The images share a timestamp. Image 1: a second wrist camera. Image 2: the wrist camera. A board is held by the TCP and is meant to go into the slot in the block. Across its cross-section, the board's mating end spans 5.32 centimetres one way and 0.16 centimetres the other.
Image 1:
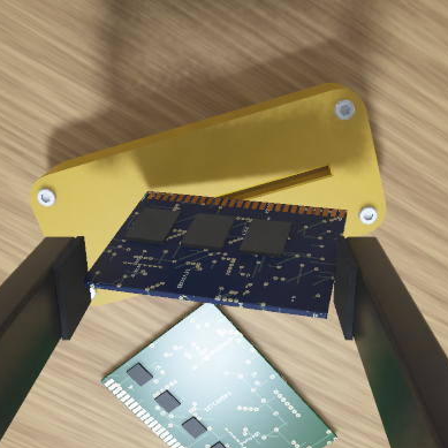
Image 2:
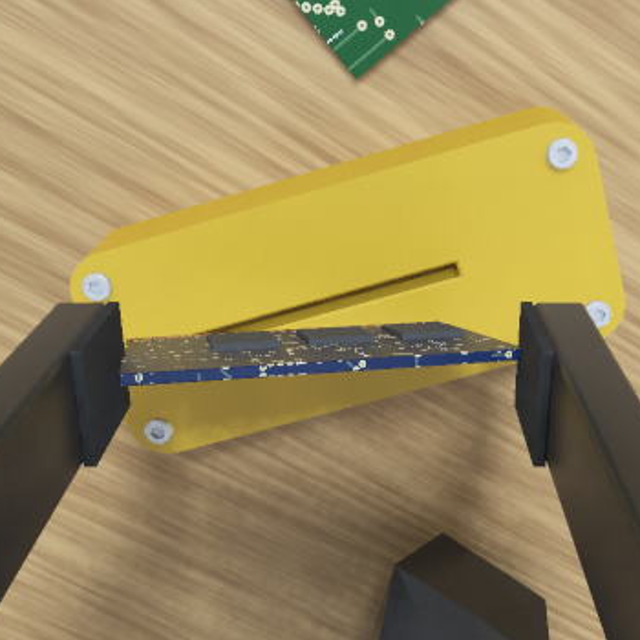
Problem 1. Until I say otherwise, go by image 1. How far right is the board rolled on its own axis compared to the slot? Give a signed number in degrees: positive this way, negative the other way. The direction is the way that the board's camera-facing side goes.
16
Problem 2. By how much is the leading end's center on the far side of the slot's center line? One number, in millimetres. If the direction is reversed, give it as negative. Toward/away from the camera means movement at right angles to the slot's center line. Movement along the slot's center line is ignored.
-1.2
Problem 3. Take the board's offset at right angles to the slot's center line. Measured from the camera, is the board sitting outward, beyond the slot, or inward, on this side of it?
Inward
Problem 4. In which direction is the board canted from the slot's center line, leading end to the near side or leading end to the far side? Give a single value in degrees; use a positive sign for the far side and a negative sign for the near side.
-16
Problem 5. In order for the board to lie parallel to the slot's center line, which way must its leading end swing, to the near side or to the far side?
far side
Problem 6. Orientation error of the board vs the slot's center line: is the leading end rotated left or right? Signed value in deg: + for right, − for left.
13
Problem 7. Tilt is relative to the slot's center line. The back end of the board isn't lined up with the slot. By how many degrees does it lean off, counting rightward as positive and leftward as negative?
-13°
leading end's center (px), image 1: (244, 202)
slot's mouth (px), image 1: (233, 197)
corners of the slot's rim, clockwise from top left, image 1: (138, 219), (329, 165), (331, 174), (141, 228)
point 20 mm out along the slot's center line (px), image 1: (231, 220)
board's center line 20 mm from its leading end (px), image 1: (224, 245)
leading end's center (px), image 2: (289, 333)
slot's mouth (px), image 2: (309, 311)
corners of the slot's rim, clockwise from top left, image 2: (163, 344), (456, 263), (460, 277), (169, 357)
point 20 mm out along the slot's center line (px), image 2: (301, 354)
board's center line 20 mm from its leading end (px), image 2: (308, 348)
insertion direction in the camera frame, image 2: [0.00, -0.39, 0.92]
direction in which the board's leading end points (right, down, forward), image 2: [-0.23, -0.13, 0.96]
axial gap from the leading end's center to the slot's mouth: 8.3 mm
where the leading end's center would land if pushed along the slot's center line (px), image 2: (293, 316)
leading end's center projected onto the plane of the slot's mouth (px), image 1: (244, 193)
